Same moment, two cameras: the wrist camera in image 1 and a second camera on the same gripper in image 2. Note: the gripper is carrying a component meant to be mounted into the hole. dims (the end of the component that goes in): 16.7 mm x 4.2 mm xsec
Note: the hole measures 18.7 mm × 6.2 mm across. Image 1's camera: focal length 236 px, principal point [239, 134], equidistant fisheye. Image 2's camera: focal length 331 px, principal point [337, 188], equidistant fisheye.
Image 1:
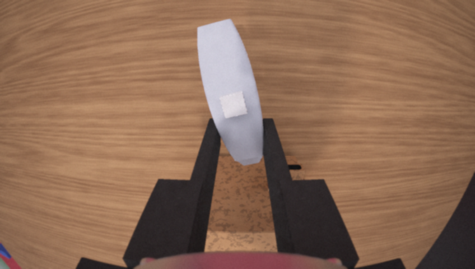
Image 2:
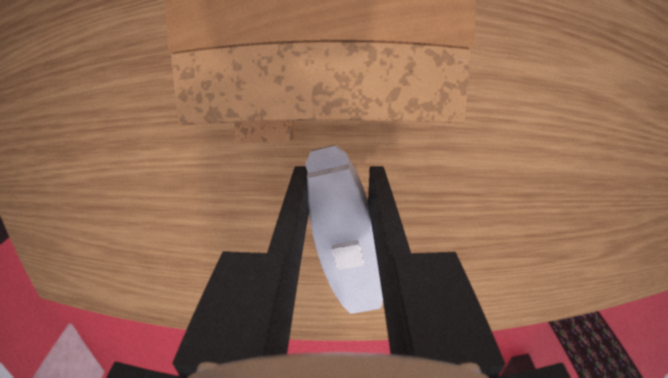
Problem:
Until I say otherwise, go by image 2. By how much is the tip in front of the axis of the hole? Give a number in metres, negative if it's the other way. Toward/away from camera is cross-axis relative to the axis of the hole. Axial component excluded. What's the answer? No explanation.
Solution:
0.0037
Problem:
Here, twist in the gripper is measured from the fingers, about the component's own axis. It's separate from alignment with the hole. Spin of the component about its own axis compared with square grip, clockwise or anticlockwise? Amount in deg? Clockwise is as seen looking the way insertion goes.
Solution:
0°
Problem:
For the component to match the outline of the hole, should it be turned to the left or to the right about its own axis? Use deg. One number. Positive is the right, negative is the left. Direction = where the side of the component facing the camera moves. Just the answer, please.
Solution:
0
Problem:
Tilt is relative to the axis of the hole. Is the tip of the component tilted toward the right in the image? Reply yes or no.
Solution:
no
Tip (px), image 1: [251, 163]
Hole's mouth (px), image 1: [286, 167]
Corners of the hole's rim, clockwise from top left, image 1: [271, 164], [300, 164], [302, 169], [272, 170]
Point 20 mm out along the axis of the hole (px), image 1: [289, 138]
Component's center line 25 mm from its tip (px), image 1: [241, 125]
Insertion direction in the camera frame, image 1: [0.00, 0.90, 0.43]
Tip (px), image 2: [323, 147]
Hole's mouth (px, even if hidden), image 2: [265, 139]
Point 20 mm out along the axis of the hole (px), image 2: [269, 186]
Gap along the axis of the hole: 0.0037 m
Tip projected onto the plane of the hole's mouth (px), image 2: [323, 138]
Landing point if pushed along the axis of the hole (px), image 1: [251, 168]
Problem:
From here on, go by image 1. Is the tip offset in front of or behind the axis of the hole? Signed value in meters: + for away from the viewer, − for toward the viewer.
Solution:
-0.0037
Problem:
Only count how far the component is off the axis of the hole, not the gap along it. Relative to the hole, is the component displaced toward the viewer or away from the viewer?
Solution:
Toward the viewer
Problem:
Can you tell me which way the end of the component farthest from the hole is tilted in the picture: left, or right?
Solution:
Left
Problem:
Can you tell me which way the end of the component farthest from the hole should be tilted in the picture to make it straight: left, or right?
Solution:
Right
